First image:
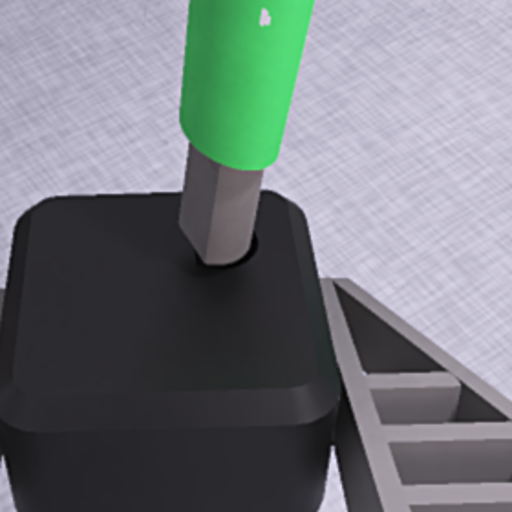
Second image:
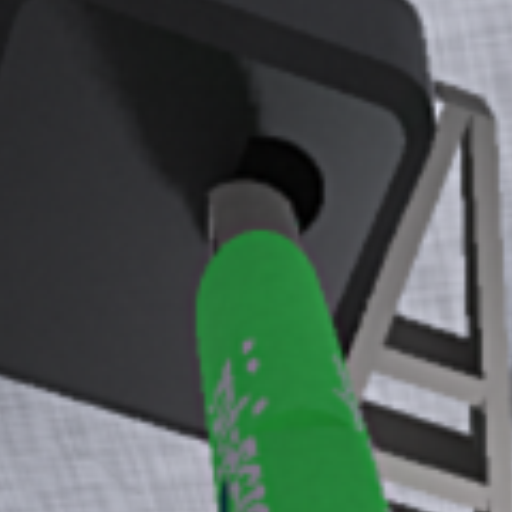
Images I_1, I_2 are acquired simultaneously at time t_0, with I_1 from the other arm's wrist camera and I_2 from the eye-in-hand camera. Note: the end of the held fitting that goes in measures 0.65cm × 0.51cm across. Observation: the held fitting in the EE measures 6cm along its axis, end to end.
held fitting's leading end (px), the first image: (211, 240)
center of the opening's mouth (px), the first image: (218, 242)
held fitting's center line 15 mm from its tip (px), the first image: (235, 84)
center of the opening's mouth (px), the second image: (265, 191)
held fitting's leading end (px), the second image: (241, 230)
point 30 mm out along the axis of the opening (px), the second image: (256, 454)
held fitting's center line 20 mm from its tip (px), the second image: (278, 402)
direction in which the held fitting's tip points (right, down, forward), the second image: [-0.15, -0.54, 0.83]
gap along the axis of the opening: 2.0 mm
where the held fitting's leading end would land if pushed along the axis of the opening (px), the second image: (242, 215)
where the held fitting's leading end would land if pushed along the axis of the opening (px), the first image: (210, 258)
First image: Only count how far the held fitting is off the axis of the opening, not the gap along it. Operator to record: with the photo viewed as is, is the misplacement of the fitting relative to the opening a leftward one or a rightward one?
Leftward
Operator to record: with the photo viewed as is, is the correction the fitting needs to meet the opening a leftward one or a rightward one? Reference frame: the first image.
Rightward
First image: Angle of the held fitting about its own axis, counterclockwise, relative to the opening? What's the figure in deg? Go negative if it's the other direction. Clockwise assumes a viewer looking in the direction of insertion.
22
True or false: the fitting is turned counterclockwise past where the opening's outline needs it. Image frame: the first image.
True
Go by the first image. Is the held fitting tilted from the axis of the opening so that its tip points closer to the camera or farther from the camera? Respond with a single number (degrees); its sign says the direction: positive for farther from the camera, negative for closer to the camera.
-2
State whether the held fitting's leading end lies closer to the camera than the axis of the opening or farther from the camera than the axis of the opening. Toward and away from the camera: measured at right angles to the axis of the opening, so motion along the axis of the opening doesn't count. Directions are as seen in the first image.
closer
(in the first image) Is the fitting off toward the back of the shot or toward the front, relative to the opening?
Toward the front
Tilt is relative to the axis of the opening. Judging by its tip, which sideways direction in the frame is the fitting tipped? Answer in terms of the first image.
Left
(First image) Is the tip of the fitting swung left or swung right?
It's swung left.
